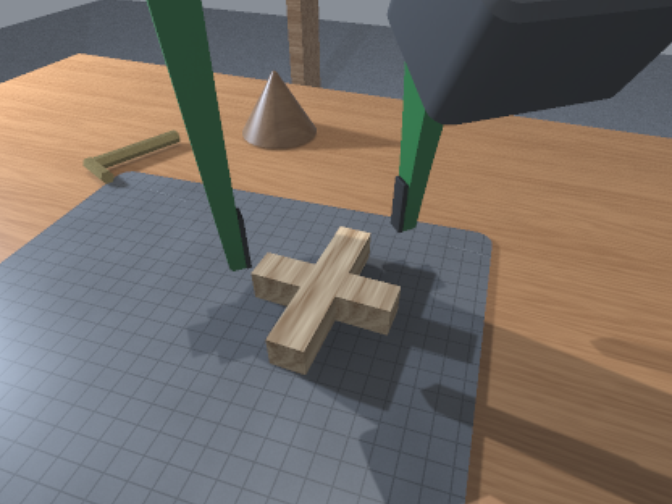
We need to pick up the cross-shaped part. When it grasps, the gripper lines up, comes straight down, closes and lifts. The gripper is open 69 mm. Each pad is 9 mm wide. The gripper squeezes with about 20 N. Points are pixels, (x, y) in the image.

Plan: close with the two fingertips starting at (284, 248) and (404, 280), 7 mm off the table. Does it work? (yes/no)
yes
